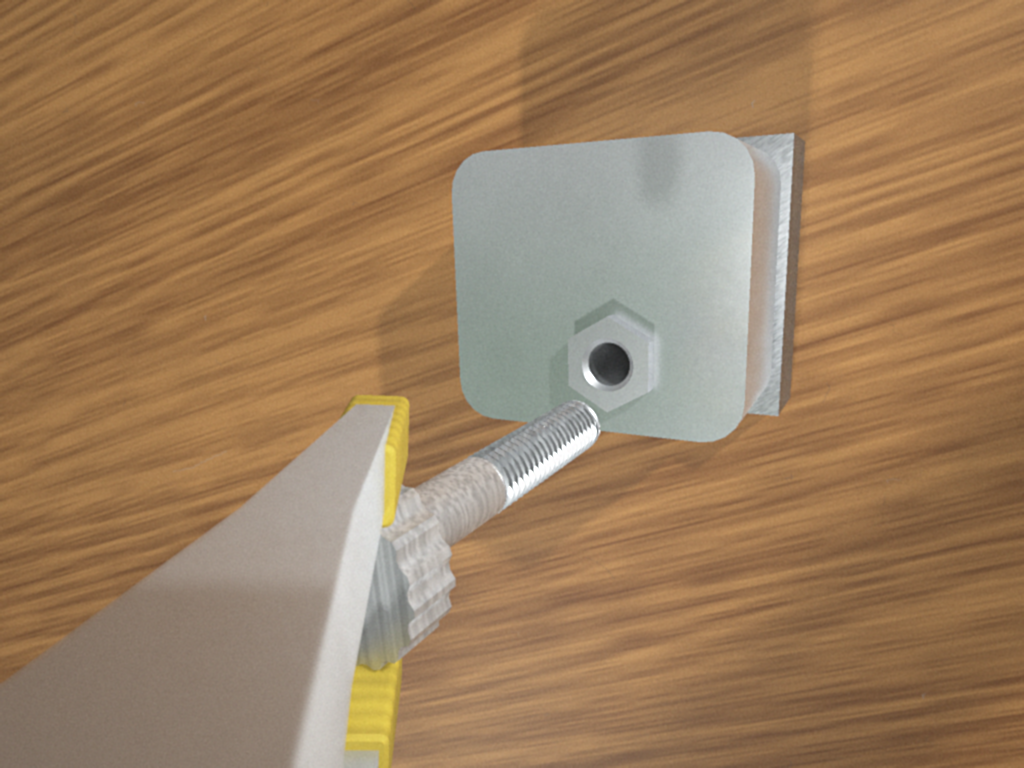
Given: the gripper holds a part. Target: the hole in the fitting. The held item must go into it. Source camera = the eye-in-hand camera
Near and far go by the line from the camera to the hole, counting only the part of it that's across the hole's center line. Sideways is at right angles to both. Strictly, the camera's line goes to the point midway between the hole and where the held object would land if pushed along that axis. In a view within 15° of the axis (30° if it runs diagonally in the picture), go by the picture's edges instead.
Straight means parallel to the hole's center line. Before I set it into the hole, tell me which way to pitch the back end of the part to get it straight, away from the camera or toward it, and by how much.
Toward the camera by 6°
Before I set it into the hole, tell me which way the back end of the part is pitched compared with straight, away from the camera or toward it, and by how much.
Away from the camera by 6°
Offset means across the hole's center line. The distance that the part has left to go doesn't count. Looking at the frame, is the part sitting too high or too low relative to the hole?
Too low
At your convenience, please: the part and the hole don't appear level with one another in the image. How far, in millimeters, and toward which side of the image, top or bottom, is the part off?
Toward the bottom, 7.8 mm
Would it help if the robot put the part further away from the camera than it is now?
Yes
